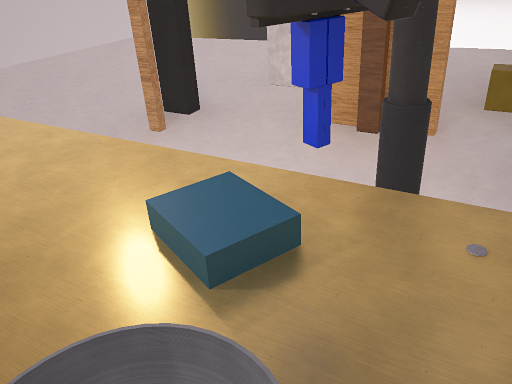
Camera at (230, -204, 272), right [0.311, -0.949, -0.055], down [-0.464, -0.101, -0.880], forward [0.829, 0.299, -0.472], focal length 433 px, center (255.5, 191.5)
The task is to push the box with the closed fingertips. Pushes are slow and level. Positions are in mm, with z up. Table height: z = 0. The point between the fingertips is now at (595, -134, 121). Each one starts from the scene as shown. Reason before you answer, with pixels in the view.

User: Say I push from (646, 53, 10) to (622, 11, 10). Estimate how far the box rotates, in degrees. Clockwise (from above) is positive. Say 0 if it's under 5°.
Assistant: Center of mass: (221, 221)
Path: (176, 200) to (198, 214)
Looking along the push, its line passes 1 mm left of the center of mass.
That leaves almost no lever to turn it.
Answer: 0

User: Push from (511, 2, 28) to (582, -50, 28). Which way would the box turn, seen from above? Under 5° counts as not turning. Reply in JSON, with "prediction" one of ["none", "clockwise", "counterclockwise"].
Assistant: Center of mass: (221, 221)
Path: (156, 257) to (234, 225)
Looking along the push, its line passes 27 mm right of the center of mass.
Pushing on the right turns it counterclockwise.
Answer: {"prediction": "counterclockwise"}

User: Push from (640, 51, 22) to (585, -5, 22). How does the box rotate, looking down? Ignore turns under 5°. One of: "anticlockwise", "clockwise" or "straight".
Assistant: Center of mass: (221, 221)
Path: (174, 194) to (196, 223)
Looking along the push, its line passes 26 mm right of the center of mass.
Pushing on the right turns it counterclockwise.
Answer: anticlockwise

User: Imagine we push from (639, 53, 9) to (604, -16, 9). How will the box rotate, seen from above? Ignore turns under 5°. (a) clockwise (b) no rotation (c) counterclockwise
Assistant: Center of mass: (221, 221)
Path: (173, 203) to (214, 225)
The line of the push goes through the center of mass.
That leaves almost no lever to turn it.
Answer: b

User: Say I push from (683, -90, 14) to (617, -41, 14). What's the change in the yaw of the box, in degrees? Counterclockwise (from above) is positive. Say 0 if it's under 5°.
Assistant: Center of mass: (221, 221)
Path: (294, 195) to (238, 218)
The line of the push goes through the center of mass.
That leaves almost no lever to turn it.
Answer: 0

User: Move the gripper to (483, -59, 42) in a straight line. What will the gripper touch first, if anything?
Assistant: Path of the gripper's tip: (316, 143) to (201, 275)
Height above the table: 121 mm to 42 mm
Nothing is in the way.
Answer: Nothing
